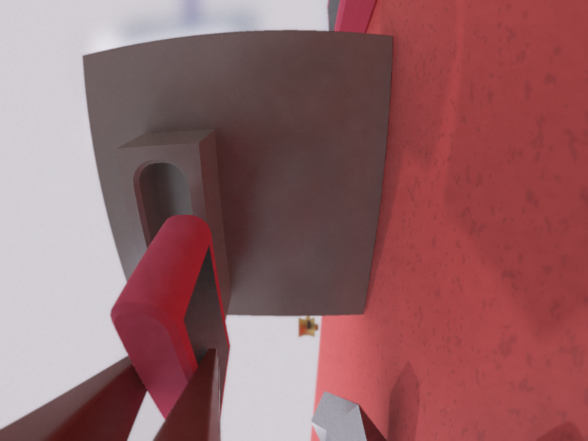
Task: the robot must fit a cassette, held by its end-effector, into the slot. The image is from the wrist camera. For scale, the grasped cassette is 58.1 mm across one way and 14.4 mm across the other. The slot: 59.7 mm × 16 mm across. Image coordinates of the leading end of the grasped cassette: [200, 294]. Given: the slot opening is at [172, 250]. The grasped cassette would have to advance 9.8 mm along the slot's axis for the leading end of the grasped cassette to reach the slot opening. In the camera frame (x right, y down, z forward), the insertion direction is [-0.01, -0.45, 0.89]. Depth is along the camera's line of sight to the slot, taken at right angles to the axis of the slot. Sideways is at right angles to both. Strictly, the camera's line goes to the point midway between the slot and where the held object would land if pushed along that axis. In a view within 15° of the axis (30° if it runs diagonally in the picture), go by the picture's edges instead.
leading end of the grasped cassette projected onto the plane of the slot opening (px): [206, 276]
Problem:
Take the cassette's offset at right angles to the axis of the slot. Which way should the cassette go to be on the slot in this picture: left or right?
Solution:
left
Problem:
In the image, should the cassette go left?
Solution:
Yes
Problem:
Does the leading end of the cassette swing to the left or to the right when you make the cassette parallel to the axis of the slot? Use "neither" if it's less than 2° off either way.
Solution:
neither
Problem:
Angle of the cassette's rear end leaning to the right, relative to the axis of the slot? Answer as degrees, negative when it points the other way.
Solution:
2
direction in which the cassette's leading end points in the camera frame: [-0.03, -0.46, 0.89]
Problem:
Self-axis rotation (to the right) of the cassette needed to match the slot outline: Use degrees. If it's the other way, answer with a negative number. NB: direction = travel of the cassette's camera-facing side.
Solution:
0
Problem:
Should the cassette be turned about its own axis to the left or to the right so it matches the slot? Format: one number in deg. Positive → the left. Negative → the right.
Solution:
0
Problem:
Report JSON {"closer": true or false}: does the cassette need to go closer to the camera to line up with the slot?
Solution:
{"closer": true}
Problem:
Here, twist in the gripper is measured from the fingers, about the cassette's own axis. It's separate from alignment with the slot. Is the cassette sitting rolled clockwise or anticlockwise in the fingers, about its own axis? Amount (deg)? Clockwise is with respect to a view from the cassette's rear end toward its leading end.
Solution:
0°
